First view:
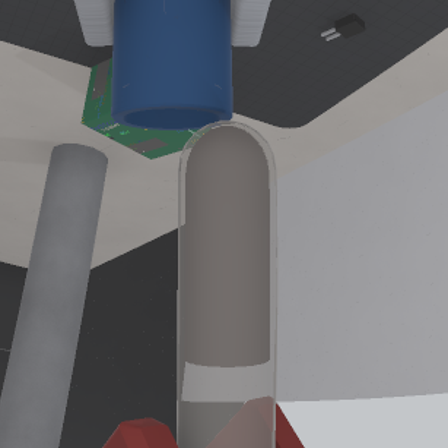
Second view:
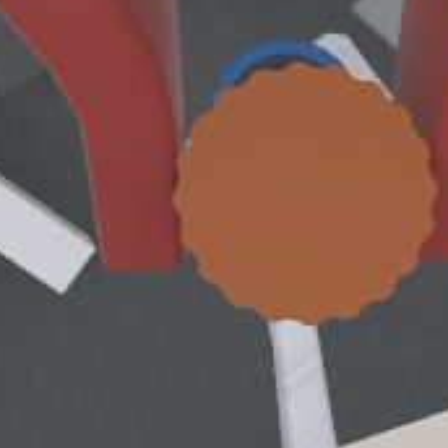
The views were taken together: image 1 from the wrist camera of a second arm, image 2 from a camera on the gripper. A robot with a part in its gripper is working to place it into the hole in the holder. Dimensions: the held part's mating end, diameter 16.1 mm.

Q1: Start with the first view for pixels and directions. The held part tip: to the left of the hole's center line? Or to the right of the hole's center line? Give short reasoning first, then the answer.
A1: Tip at [226, 122], hole at [171, 119]
Gap along the axis ≈ 2.1 mm
Pushed straight in, it lands at [226, 110]
Its miss has a component of 54.6 px to the right
Scale that way ≈ 5.85 px/mm
Offset = 54.6 / 5.85 = 9.3 mm
Answer: Right
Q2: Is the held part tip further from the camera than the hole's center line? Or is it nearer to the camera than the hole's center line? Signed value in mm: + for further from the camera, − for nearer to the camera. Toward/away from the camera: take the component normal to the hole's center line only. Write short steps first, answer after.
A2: Tip at [226, 122], hole at [171, 119]
Gap along the axis ≈ 2.1 mm
Pushed straight in, it lands at [226, 110]
Its miss has a component of 9.2 px nearer to the camera
Scale that way ≈ 1.23 px/mm
Offset = 9.2 / 1.23 = 7.5 mm
Answer: -7.5
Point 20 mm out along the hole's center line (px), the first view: [171, 233]
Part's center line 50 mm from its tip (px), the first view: [226, 426]
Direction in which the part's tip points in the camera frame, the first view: [0.01, -0.99, 0.17]
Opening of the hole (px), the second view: [286, 113]
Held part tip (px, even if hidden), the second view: [271, 195]
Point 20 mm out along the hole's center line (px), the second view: [295, 101]
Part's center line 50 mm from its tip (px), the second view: [290, 194]
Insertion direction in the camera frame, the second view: [0.02, 0.00, 1.00]
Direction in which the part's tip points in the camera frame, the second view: [0.02, 0.00, 1.00]
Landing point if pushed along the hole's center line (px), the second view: [270, 195]
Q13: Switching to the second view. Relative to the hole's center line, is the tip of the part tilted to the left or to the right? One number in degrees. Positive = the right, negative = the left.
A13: 0
